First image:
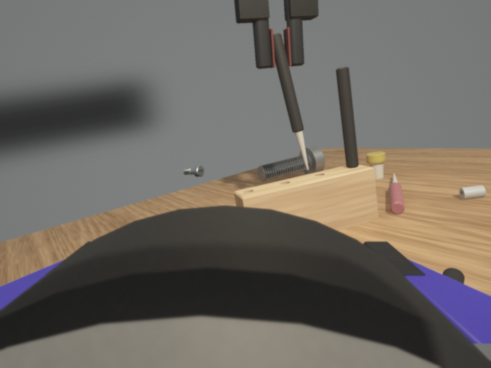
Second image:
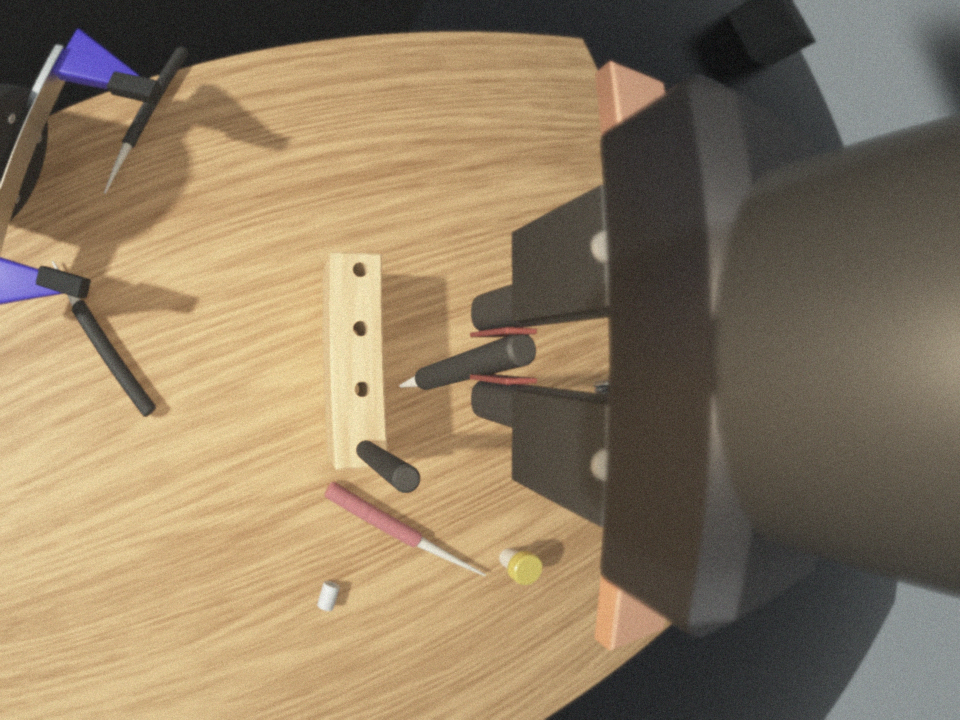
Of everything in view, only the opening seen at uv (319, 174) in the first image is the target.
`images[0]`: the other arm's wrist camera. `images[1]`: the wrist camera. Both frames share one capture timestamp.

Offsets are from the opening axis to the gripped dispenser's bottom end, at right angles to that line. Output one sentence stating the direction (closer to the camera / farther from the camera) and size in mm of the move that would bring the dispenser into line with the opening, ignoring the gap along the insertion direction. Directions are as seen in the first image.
Move it 17 mm closer to the camera.

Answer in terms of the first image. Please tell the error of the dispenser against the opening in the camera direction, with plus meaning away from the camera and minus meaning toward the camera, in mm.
+17 mm

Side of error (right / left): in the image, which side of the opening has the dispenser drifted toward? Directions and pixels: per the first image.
Left

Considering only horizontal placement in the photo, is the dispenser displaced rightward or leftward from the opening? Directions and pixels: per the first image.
It's displaced leftward.

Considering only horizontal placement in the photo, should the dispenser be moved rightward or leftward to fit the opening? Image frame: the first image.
It should be moved rightward.

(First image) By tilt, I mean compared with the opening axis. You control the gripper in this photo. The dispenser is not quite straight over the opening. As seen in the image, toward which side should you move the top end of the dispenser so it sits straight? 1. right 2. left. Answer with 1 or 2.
1

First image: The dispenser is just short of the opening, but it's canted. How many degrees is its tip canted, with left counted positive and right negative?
-6°
